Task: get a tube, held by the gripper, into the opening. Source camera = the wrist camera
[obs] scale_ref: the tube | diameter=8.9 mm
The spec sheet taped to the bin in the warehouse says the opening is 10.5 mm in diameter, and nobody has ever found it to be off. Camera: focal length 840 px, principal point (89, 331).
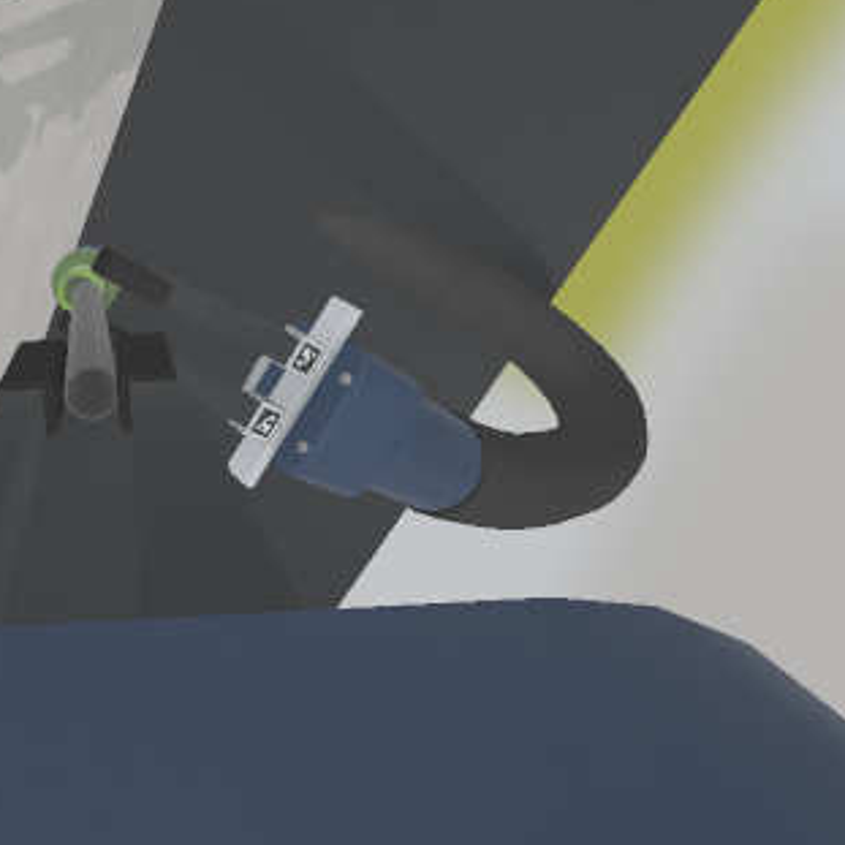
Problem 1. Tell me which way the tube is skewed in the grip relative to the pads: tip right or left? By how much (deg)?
left, 3°

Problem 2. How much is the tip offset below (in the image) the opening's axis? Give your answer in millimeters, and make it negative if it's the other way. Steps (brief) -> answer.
Tip at (86, 294), opening at (79, 292)
Gap along the axis ≈ 9.2 mm
Pushed straight in, it lands at (87, 292)
Its miss has a component of 0.1 px down in the image
Scale that way ≈ 3.05 px/mm
Offset = 0.1 / 3.05 = 0.0 mm
Answer: 0.0

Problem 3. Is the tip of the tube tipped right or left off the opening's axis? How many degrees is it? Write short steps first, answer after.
Tip at (86, 294)
50 mm back along its center line: (87, 317)
If it were straight, that would be at (78, 311)
The difference has a component of 9.1 px right
At about 3.88 px/mm, that's 9.1 / 3.88 = 2.3 mm
Its back end leans asin(2.3 / 50) = 3° that way, so its tip points left
Answer: left, 3°

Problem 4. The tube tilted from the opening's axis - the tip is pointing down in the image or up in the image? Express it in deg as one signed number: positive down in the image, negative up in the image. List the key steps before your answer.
Tip at (86, 294)
50 mm back along its center line: (87, 317)
If it were straight, that would be at (78, 311)
The difference has a component of 5.6 px down in the image
At about 3.86 px/mm, that's 5.6 / 3.86 = 1.5 mm
Its back end leans asin(1.5 / 50) = 2° that way, so its tip points up in the image
Answer: -2

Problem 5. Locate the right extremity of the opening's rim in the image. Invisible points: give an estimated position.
(95, 292)

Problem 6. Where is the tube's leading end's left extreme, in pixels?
(72, 294)

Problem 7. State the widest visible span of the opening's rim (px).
32 px

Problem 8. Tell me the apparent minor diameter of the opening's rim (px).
32 px

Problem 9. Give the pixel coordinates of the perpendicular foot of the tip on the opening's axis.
(77, 294)
